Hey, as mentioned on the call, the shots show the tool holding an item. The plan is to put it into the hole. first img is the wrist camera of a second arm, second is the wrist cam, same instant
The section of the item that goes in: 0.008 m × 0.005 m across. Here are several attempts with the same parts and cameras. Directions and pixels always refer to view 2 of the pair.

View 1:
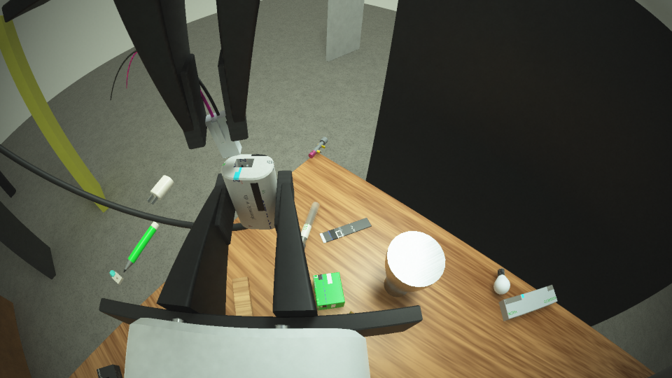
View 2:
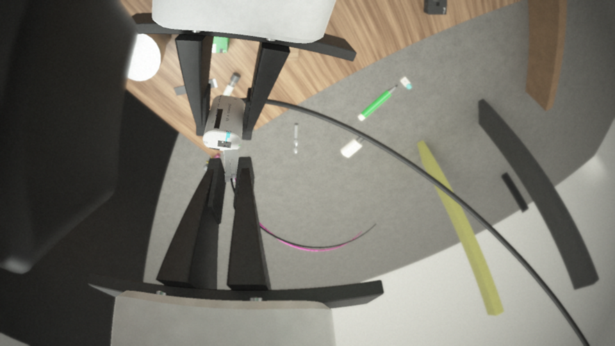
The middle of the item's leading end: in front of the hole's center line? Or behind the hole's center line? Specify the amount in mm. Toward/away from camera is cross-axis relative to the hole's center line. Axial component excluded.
1.1 mm behind
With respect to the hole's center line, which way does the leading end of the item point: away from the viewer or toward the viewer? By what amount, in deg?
0.4° toward
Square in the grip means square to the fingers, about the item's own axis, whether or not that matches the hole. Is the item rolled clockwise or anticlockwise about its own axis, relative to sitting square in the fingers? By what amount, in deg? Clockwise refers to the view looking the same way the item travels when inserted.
10.9° clockwise
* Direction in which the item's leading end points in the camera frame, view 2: [-0.27, -0.79, 0.55]

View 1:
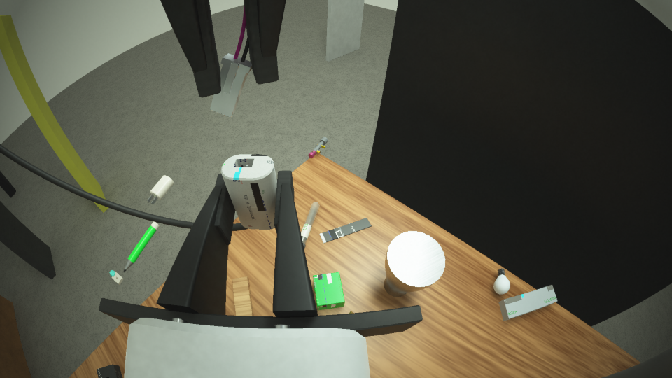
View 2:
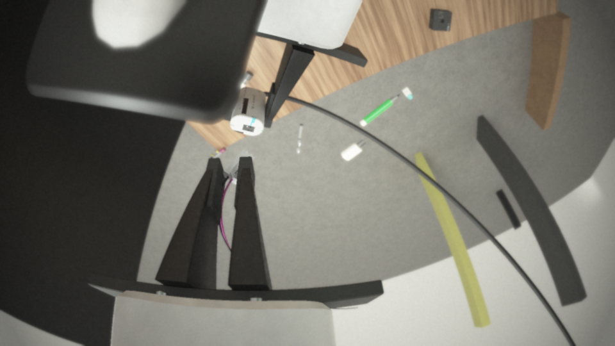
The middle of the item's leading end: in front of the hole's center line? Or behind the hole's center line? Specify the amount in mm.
5.3 mm in front
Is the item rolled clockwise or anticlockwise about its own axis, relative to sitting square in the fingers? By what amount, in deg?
21.9° clockwise
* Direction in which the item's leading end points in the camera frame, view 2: [0.36, -0.68, 0.64]

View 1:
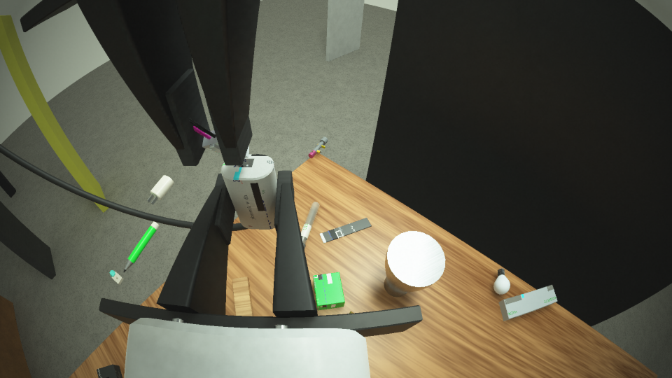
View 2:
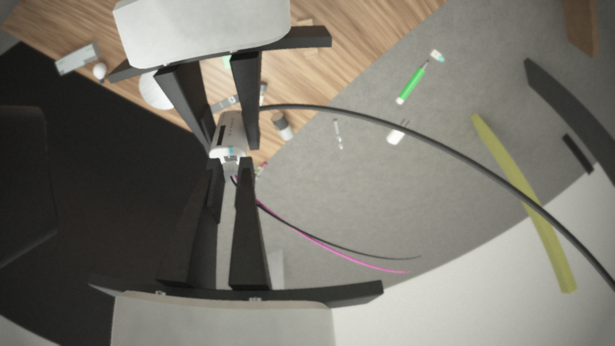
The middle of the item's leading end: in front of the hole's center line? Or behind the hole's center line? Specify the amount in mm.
0.0 mm
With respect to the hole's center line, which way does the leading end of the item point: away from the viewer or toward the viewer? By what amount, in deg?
33.1° away
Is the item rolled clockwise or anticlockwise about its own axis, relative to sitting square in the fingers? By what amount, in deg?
4.7° anticlockwise
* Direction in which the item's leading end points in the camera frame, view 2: [-0.40, -0.33, 0.86]

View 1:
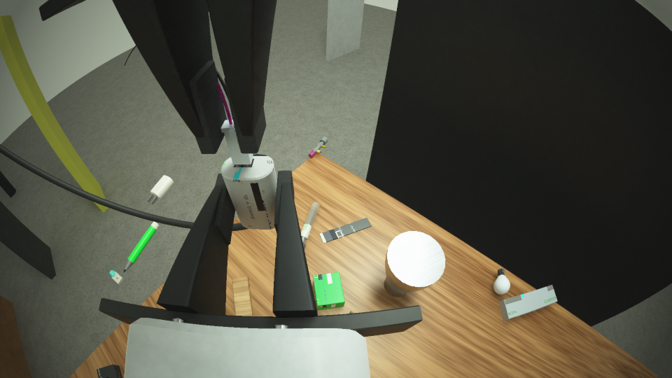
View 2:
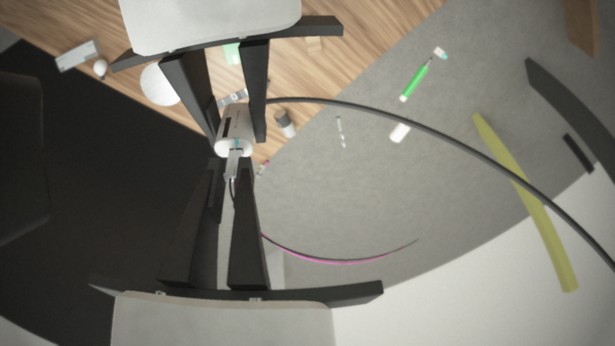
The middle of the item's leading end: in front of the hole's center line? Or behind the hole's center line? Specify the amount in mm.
0.0 mm
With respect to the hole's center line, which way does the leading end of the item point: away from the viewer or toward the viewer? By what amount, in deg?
0.0°
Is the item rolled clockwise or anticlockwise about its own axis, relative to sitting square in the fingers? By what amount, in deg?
0.0°
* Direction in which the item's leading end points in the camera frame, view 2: [-0.08, -0.77, 0.63]

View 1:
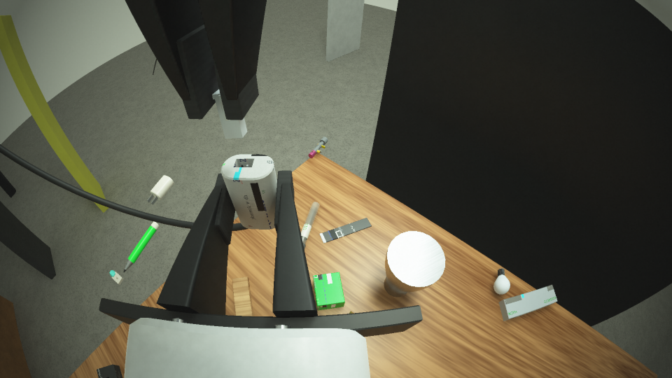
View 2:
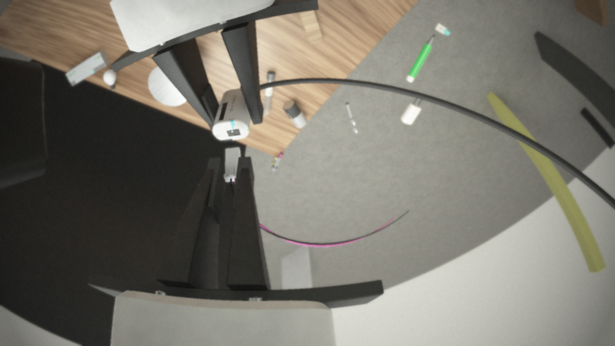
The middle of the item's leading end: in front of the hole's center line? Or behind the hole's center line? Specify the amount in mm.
1.1 mm behind
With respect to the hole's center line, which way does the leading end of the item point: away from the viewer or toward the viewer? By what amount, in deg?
5.8° toward
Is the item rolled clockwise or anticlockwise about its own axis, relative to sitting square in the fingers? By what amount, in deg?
0.4° clockwise
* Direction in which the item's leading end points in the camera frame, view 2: [-0.17, -0.85, 0.50]
